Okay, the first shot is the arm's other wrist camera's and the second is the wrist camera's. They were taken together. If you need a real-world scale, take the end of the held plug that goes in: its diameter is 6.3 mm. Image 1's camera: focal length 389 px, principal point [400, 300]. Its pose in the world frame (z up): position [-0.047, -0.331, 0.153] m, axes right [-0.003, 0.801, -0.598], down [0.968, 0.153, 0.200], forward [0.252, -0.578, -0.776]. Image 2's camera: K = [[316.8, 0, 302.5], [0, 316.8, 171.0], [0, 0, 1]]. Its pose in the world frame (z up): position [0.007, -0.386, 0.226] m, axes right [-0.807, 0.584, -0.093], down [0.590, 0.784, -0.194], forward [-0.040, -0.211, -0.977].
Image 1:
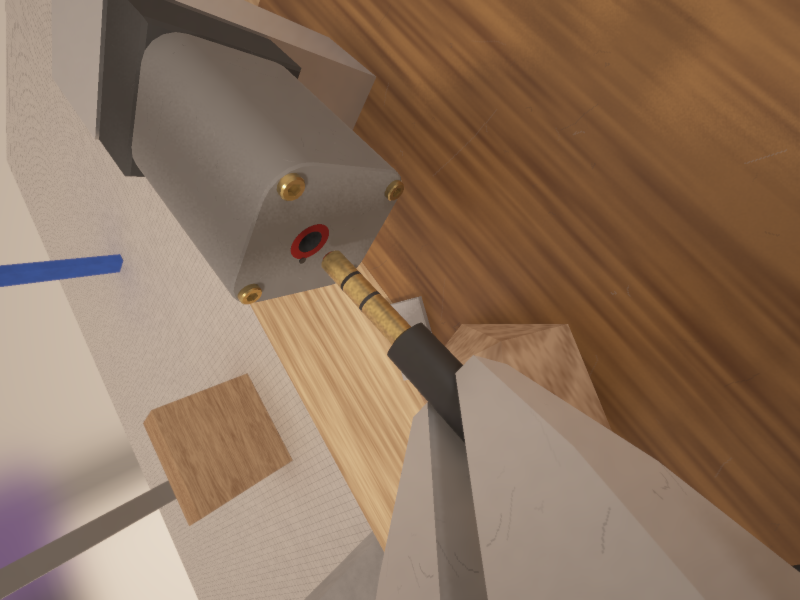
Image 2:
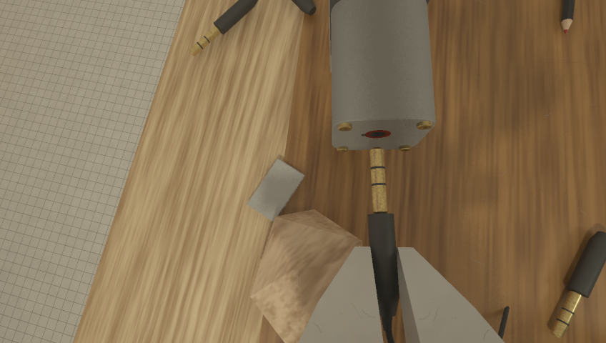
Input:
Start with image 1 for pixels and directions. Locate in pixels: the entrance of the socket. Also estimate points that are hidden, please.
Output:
[310, 241]
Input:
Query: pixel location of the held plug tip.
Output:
[329, 257]
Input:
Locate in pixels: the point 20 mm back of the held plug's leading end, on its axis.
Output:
[378, 310]
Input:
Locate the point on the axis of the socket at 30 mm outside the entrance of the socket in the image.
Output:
[382, 324]
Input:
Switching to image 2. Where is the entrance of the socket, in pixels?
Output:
[377, 134]
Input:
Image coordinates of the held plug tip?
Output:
[376, 148]
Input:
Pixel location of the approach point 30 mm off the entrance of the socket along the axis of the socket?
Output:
[380, 200]
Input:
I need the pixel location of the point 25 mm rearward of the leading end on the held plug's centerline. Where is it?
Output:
[379, 202]
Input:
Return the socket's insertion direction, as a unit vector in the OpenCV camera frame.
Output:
[0.01, -0.98, 0.19]
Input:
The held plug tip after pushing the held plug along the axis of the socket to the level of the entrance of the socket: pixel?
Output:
[376, 135]
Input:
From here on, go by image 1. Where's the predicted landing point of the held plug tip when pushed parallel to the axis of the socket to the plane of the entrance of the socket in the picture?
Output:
[316, 242]
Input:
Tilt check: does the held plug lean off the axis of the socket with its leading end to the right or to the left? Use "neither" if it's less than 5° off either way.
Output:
neither
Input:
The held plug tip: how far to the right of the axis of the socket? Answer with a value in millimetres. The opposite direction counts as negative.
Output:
1.0
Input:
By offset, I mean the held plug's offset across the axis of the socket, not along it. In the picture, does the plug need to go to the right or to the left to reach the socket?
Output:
It needs to go to the left.
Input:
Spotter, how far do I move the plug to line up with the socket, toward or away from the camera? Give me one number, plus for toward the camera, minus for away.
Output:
+1.9 mm
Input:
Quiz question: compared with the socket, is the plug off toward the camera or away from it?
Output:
Away from it
